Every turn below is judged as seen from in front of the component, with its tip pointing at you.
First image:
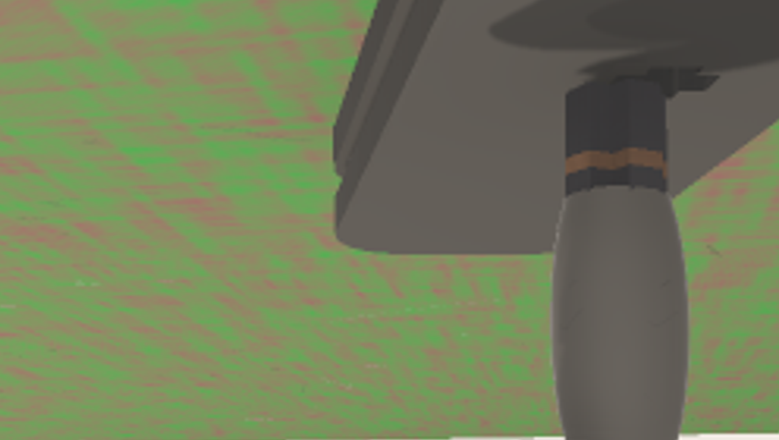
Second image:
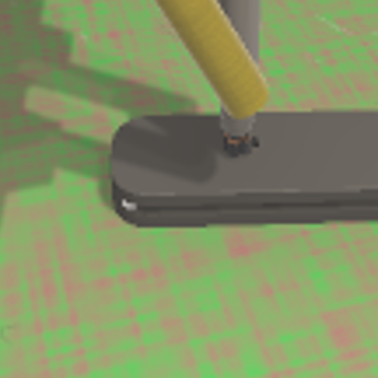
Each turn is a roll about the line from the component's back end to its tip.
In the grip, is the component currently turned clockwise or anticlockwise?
anticlockwise
